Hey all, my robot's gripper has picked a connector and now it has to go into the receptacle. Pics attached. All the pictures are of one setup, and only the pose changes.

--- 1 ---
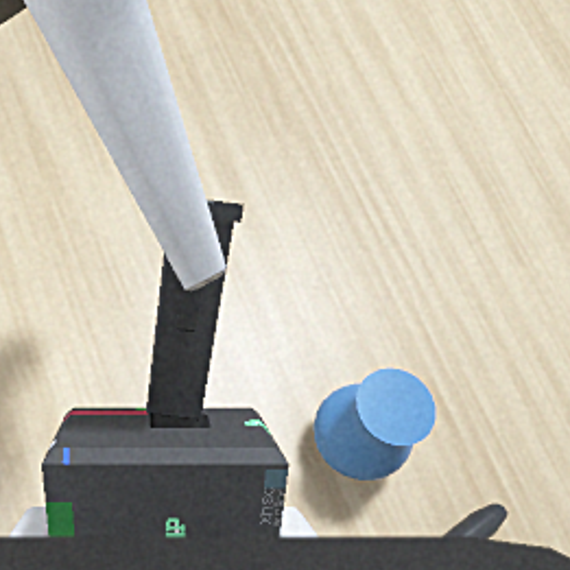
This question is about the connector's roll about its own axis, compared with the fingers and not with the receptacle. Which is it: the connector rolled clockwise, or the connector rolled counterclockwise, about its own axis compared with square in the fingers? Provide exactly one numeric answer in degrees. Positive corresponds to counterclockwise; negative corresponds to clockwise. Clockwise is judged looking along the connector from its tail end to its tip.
1.8
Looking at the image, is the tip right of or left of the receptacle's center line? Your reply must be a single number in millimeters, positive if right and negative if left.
-1
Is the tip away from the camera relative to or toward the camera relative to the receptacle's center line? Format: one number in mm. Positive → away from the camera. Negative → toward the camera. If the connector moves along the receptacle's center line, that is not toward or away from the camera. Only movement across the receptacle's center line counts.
3
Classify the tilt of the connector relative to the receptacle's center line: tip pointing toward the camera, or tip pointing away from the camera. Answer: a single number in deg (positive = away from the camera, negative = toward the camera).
2.5

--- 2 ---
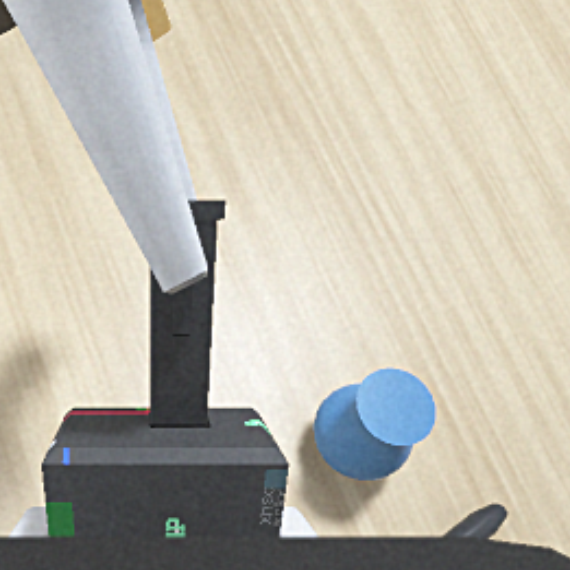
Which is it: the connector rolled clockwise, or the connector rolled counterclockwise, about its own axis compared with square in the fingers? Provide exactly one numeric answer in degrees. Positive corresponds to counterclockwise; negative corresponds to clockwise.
9.0
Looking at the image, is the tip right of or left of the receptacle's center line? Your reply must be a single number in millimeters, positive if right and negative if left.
0
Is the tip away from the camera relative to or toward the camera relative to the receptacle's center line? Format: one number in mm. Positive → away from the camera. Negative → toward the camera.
0
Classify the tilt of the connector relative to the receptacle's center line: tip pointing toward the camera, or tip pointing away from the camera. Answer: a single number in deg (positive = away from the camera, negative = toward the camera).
0.0
